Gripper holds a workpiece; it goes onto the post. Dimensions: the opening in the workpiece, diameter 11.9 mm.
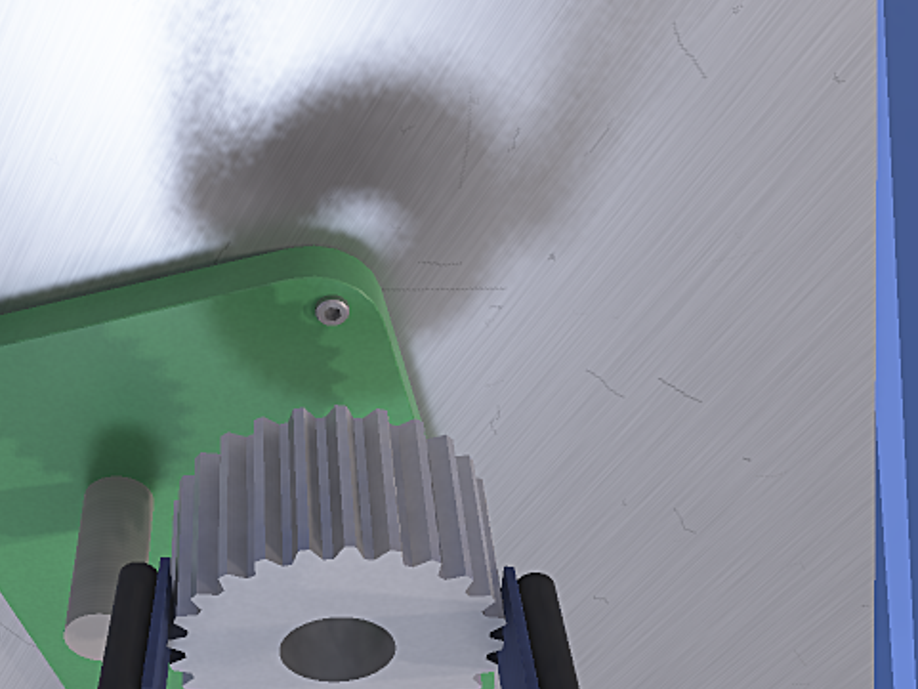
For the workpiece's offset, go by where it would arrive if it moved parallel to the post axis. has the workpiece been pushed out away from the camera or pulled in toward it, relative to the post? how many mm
pulled in toward the camera, 26.4 mm
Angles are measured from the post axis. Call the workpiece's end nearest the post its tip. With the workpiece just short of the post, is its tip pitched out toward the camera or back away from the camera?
Out toward the camera
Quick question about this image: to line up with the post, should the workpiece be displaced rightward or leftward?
It should be displaced leftward.
